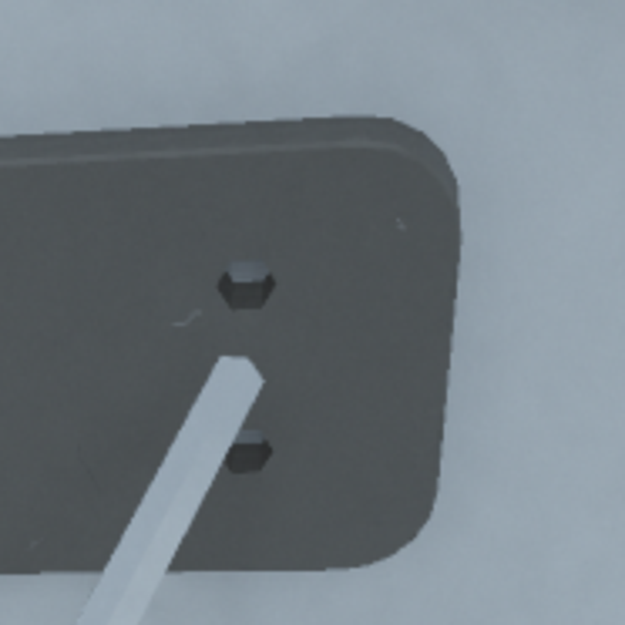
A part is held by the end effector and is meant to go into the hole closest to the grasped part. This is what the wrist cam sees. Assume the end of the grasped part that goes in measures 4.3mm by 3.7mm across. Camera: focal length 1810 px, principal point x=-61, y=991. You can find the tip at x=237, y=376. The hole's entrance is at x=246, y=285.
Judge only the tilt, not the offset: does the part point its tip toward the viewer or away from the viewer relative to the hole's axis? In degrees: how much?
Toward, 9°

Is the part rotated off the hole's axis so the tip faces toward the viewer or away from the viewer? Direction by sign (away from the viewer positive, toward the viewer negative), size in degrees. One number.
-9

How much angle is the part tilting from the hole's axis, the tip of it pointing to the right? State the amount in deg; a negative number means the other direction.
16

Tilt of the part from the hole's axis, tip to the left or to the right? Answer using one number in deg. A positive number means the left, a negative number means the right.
-16

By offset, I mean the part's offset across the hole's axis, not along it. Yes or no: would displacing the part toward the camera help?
No
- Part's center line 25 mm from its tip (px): x=117, y=603
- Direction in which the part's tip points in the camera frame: [0.41, -0.79, 0.46]
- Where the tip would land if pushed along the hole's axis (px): x=245, y=275
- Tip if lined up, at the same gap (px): x=238, y=385
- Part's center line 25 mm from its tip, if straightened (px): x=221, y=574
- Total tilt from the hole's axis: 19°
